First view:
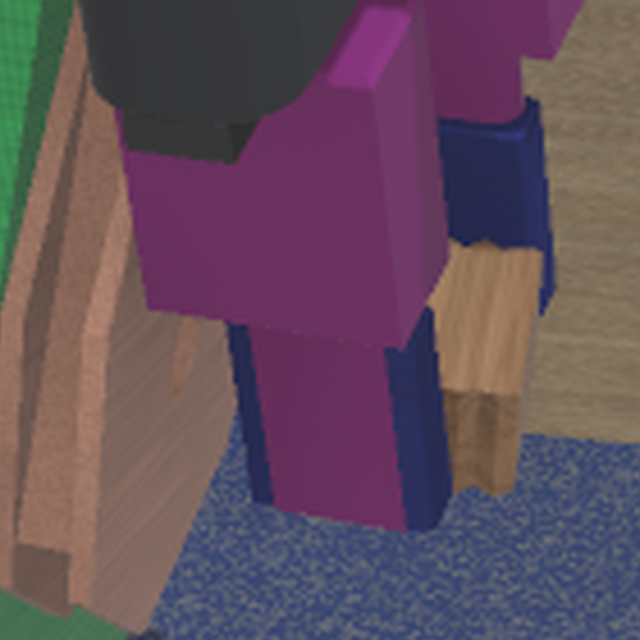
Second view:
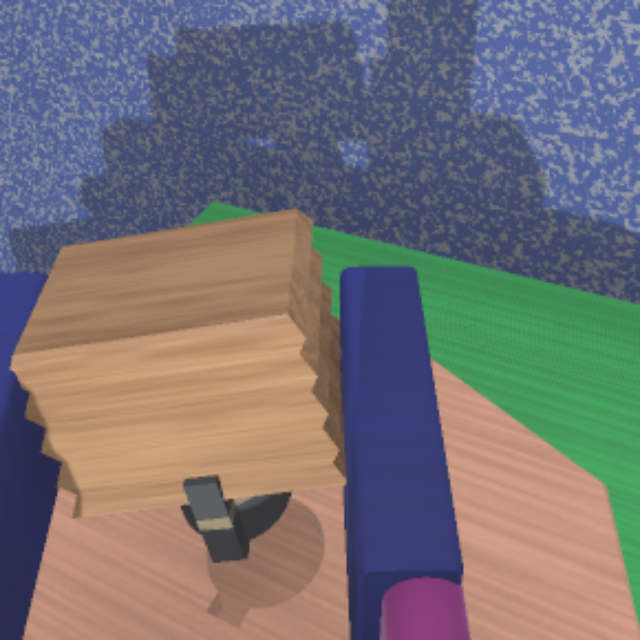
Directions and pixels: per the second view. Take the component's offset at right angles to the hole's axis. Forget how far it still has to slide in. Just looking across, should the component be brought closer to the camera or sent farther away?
farther away
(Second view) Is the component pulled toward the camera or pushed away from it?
pulled
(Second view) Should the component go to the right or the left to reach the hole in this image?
The right
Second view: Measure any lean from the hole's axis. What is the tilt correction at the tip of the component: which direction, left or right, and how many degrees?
Left, 7°
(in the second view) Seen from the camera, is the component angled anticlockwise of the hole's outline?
Yes
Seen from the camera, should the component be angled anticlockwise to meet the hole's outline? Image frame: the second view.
No
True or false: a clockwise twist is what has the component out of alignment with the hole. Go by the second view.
False
